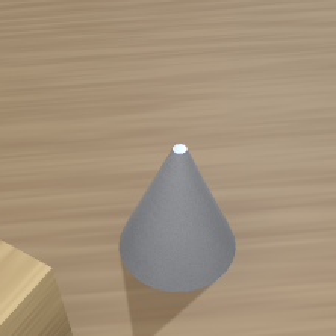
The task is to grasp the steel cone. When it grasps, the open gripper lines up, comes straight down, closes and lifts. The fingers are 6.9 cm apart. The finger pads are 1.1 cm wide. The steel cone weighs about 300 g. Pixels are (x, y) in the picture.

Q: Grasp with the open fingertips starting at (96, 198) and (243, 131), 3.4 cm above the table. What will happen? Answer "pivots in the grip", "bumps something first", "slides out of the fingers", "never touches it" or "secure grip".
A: slides out of the fingers
